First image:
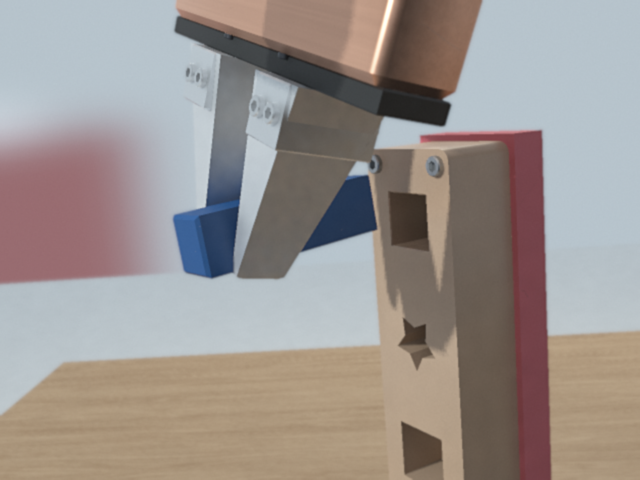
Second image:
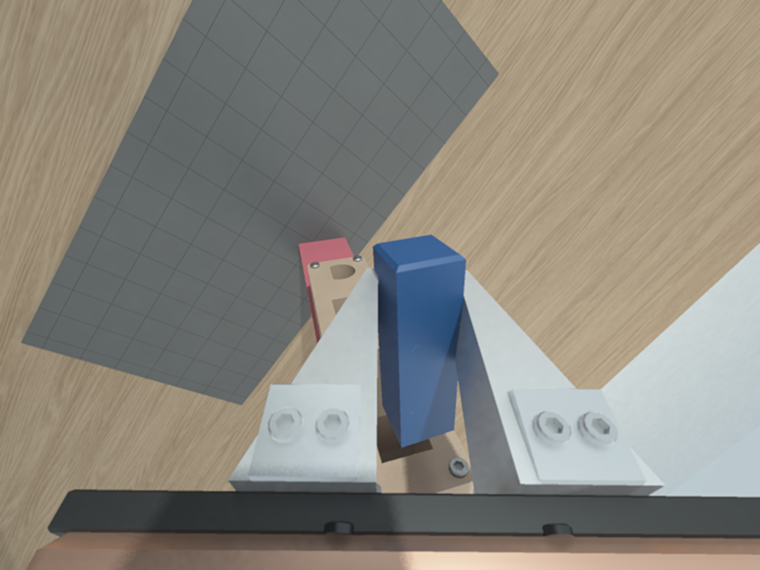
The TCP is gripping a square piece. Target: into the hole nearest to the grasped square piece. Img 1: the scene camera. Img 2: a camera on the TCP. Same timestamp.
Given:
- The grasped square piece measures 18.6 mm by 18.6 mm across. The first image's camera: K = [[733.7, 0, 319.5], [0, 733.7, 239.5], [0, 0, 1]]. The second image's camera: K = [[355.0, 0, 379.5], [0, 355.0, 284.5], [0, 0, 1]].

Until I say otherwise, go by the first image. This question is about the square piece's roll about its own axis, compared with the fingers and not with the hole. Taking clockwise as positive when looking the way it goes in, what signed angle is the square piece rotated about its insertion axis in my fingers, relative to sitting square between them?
-18°
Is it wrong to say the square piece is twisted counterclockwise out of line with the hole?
No
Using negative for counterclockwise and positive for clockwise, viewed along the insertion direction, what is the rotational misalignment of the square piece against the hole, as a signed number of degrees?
-3°
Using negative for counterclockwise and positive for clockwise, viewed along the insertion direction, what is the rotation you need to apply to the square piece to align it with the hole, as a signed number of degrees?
+3°
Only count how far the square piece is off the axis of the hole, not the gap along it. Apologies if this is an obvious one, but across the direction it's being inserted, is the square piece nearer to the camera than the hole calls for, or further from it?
further
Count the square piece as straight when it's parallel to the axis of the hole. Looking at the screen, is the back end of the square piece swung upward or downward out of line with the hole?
downward
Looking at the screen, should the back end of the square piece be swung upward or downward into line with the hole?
upward
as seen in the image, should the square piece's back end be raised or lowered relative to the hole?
it should be raised.
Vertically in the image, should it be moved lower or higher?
Lower
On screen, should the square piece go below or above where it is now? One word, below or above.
below
